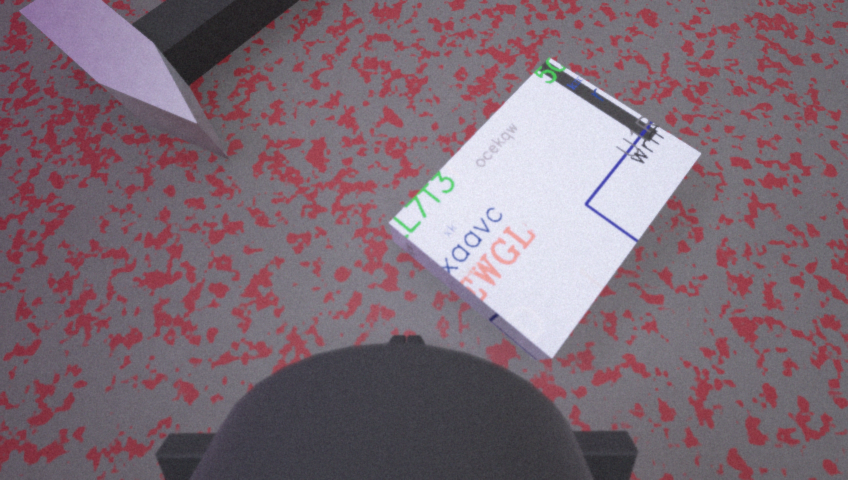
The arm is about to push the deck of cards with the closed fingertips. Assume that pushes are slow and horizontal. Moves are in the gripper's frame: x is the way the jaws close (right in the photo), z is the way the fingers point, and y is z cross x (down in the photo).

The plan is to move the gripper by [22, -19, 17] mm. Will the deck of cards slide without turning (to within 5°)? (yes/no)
yes
